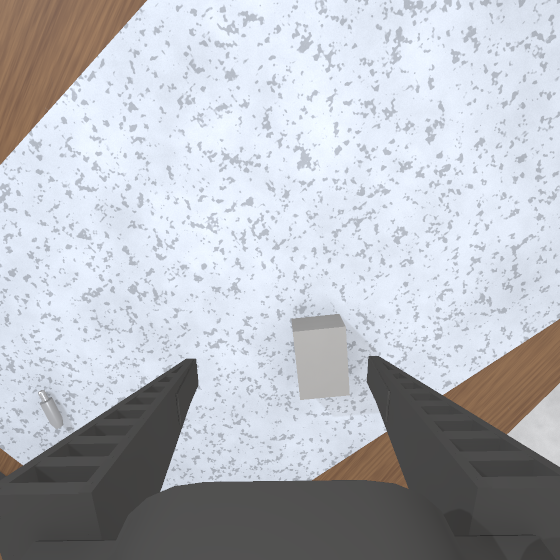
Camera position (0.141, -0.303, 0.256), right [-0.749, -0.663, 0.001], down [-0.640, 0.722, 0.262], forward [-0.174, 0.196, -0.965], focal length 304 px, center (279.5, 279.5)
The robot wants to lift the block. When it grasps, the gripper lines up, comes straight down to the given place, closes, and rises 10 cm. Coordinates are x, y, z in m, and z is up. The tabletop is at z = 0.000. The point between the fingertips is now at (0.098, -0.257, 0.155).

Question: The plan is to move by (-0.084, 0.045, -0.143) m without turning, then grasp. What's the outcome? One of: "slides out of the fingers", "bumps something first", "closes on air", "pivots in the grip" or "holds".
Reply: holds

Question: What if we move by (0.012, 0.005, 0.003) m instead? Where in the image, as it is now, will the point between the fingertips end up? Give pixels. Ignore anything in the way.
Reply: (248, 365)

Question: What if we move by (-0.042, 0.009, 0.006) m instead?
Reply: (348, 458)
